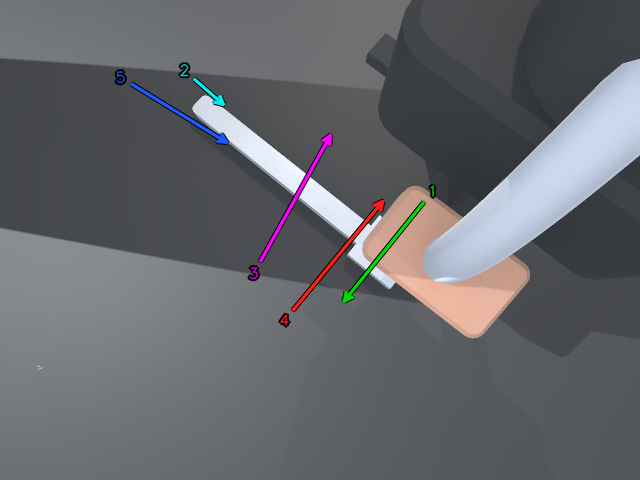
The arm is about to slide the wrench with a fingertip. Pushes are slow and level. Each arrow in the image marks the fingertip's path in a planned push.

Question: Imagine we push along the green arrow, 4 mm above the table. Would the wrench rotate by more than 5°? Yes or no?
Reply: Yes
